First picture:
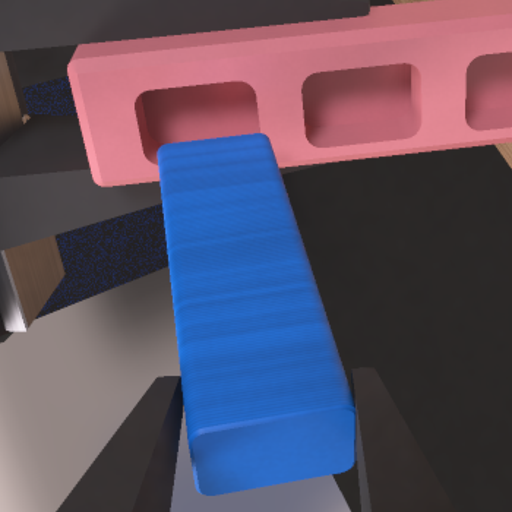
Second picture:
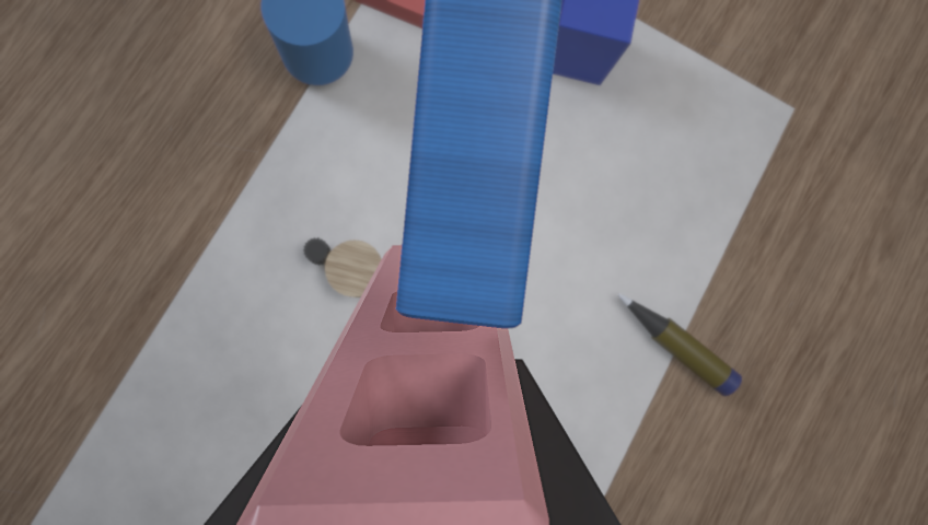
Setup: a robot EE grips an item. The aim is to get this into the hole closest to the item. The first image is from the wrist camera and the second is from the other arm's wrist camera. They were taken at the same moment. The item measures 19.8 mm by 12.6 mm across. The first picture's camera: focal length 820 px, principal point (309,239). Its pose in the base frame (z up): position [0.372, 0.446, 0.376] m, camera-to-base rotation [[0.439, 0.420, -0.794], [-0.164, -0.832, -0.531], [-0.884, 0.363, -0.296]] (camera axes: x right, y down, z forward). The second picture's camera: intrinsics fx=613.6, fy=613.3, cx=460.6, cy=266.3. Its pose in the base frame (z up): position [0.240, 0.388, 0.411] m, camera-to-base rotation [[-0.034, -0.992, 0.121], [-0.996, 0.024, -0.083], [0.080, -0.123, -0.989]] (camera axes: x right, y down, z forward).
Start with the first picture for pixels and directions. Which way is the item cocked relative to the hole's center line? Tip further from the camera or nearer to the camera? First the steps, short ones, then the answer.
Tip at (216,167)
50 mm back along its center line: (258,370)
If it were straight, that would be at (212,337)
The difference has a component of 34.5 px further from the camera
At about 6.21 px/mm, that's 34.5 / 6.21 = 5.6 mm
Its rear end leans asin(5.6 / 50) = 6° that way, so its tip points nearer to the camera
Answer: Nearer
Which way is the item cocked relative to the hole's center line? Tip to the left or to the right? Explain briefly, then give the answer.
Tip at (216,167)
50 mm back along its center line: (258,370)
If it were straight, that would be at (212,337)
The difference has a component of 49.3 px to the right
At about 7.82 px/mm, that's 49.3 / 7.82 = 6.3 mm
Its rear end leans asin(6.3 / 50) = 7° that way, so its tip points to the left
Answer: Left
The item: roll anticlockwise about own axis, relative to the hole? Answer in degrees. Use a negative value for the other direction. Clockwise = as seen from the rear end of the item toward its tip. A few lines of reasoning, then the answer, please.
Across its tip, its midline runs from (162,174) to (268,161)
Matched to the hole, that would run from (163,176) to (268,159)
So it's rolled about 3° clockwise
Answer: -3
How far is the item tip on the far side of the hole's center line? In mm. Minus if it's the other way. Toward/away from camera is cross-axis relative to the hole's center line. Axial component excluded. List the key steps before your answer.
The first picture: tip at (216,167), hole at (199,124)
The second picture: tip at (461,303), hole at (420,392)
Let g be the gap along the axis, d the offset away from the first picture's camera, and s the offset to the right in the first picture
s ≈ 3.4 mm
In the first picture it looks 7.4 mm out along the axis: 0.38 g + 0.92 d - 0.03 s = 7.4
In the second picture it looks 9.4 mm out along the axis: 0.9 g - 0.12 d + 0.42 s = 9.4
Solving: g = 9.4 mm, d = 4.3 mm
Answer: 4.3
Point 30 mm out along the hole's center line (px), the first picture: (193,199)
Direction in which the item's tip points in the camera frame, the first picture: [-0.20, -0.60, 0.78]
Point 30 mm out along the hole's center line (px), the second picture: (408,115)
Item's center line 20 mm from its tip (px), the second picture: (481,121)
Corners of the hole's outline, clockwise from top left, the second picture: (368,355), (484,353), (493,443), (333,446)
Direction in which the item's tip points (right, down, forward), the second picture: [-0.11, 0.98, 0.14]
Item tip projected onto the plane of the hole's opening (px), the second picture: (463,381)
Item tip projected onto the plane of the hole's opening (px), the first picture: (216,146)
